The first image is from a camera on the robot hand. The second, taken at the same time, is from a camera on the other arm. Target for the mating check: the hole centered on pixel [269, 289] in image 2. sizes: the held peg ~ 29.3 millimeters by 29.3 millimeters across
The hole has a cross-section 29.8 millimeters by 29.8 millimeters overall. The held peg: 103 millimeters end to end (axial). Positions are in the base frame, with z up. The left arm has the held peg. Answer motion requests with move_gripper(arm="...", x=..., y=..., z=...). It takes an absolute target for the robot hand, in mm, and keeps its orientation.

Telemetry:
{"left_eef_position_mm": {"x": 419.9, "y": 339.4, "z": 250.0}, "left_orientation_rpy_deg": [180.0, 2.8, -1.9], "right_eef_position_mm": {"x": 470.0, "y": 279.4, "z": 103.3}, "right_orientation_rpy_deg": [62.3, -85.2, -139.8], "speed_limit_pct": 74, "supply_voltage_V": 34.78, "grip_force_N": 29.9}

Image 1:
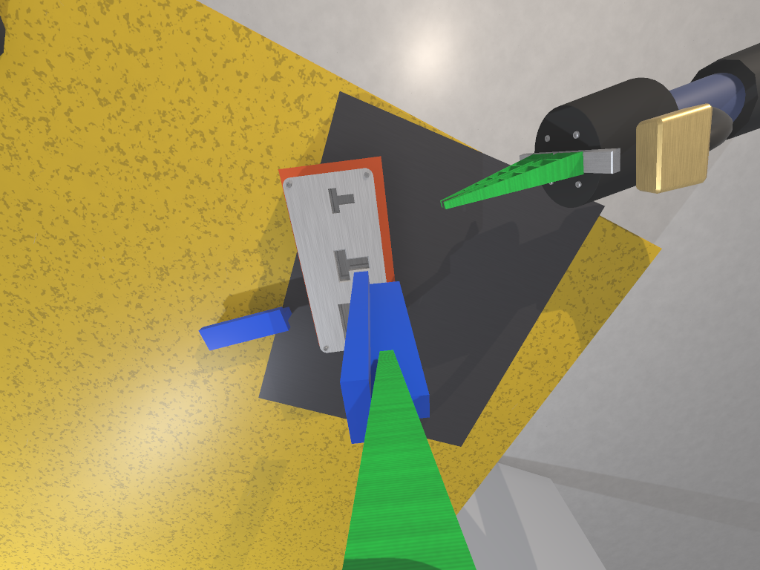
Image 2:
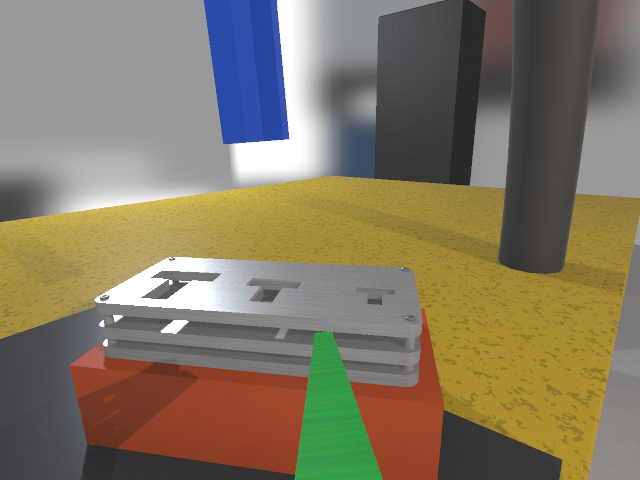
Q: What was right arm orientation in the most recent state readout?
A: [62.3, -85.2, -139.8]
